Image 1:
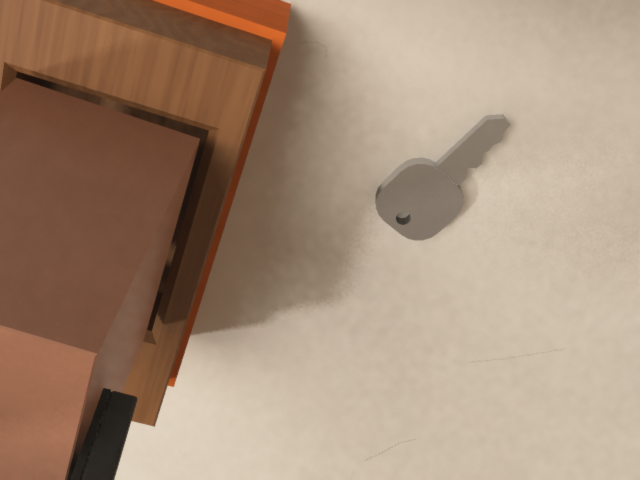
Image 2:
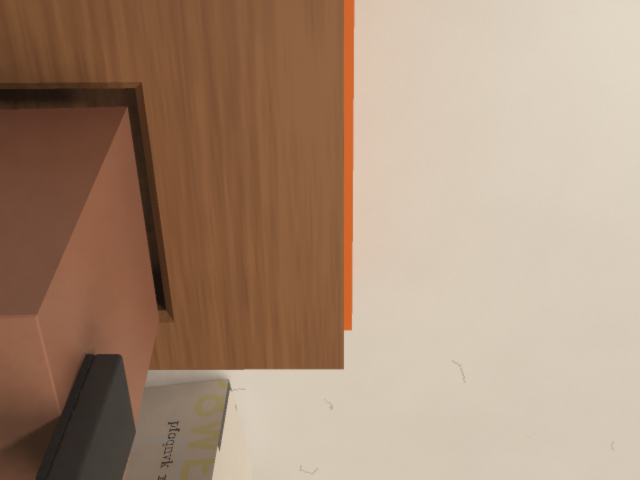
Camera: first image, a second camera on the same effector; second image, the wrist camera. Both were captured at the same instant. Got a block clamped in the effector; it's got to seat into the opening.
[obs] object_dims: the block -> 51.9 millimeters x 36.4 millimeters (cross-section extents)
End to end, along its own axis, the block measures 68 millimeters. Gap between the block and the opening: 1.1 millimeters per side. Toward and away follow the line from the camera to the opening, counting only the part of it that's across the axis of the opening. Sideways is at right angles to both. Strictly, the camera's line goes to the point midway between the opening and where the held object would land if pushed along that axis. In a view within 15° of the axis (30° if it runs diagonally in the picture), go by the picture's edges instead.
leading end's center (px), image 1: (86, 218)
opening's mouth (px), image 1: (88, 218)
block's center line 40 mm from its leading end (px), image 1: (12, 333)
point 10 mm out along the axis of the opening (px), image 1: (75, 242)
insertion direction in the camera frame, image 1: [0.01, -0.52, 0.85]
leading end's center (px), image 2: (57, 223)
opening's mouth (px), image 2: (59, 213)
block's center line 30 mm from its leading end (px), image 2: (17, 308)
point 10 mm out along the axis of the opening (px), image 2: (45, 237)
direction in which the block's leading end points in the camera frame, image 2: [-0.04, -0.52, 0.85]
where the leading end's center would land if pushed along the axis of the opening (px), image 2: (60, 218)
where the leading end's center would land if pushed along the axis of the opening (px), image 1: (89, 213)
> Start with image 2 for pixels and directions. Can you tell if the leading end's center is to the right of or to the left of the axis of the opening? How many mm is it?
right, 0.8 mm
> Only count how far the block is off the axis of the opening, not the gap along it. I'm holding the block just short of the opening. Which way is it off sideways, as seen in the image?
Right.
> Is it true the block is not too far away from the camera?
No
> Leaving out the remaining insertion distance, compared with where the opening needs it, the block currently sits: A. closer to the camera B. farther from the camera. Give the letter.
B
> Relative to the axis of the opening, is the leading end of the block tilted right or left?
left
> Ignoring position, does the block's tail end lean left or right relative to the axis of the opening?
right
